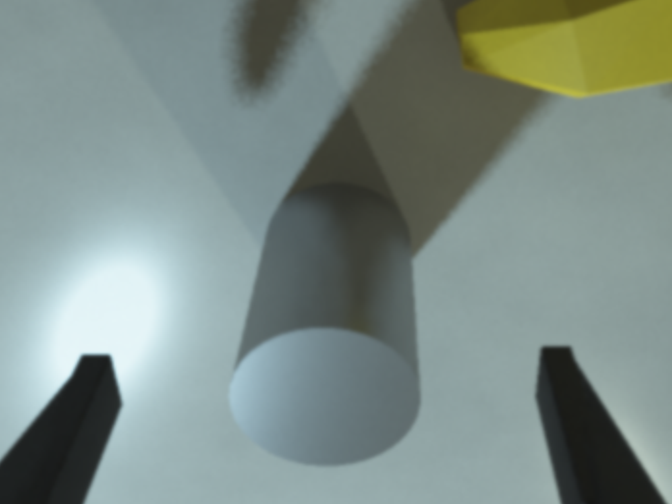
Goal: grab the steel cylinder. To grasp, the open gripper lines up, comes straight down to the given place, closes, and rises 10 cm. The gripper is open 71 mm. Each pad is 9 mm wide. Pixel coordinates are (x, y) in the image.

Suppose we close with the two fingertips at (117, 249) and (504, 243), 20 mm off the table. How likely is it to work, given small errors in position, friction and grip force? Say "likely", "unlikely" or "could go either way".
could go either way
